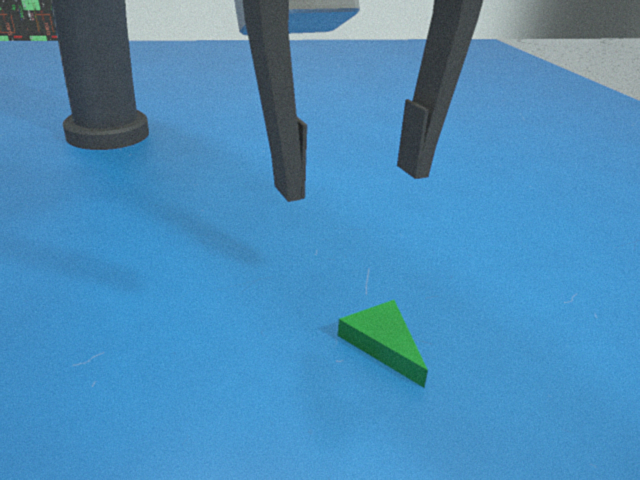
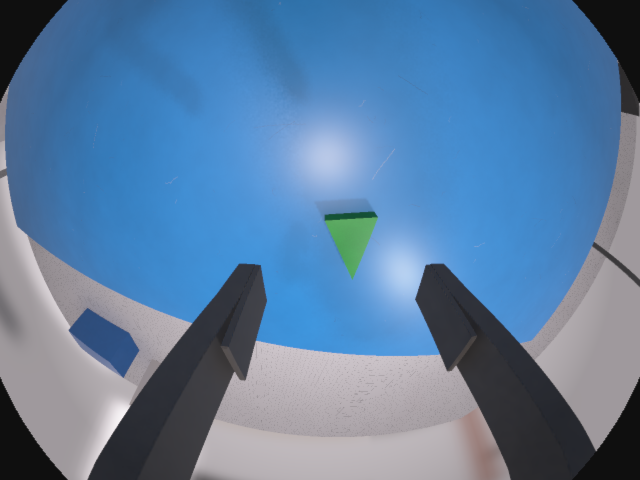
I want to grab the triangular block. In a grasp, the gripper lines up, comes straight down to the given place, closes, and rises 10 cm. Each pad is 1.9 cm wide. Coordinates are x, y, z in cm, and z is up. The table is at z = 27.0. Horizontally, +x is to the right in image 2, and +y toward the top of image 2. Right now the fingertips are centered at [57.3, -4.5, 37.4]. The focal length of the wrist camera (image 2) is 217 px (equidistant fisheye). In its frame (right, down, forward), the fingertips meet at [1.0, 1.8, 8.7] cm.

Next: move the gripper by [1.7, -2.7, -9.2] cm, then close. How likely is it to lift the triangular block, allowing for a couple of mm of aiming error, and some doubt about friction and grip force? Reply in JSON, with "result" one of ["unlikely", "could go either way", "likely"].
{"result": "could go either way"}

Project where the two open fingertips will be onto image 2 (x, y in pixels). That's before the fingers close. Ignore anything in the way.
[313, 241] and [390, 242]

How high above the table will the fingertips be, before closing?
1.2 cm

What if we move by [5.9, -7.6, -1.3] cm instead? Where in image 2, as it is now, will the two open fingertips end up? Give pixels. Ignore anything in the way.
[371, 355] and [452, 343]

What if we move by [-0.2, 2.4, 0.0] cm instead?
[251, 230] and [429, 231]

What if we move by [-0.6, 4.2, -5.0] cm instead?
[268, 163] and [388, 165]

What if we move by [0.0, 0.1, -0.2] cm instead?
[265, 277] and [418, 276]
